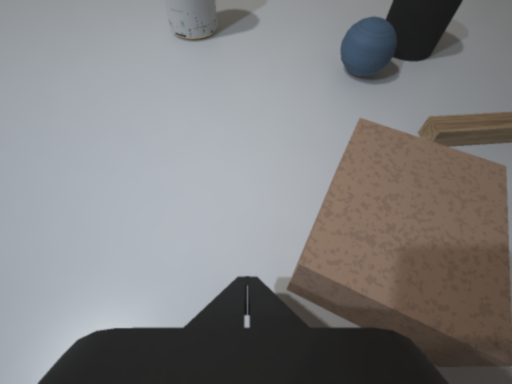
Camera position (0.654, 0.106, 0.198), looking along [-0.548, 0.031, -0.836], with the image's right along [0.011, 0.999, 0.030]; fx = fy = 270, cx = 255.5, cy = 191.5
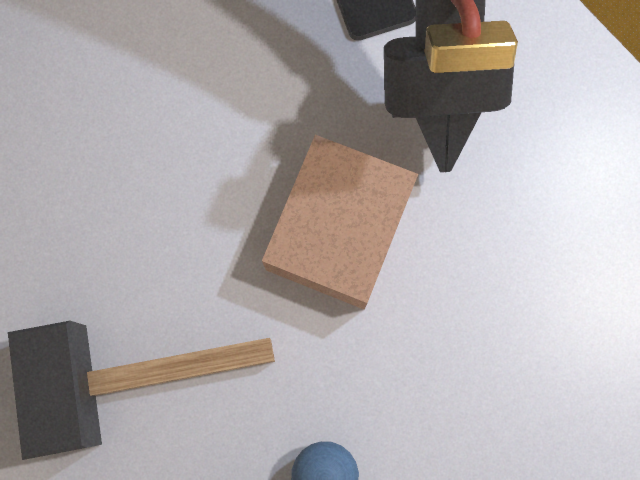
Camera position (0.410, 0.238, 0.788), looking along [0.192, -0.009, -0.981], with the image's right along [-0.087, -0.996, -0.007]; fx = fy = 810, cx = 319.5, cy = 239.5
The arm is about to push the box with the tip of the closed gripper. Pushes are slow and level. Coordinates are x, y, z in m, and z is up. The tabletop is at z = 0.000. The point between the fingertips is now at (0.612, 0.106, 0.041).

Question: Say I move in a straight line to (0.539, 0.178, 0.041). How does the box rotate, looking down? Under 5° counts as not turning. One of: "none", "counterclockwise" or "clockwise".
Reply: clockwise
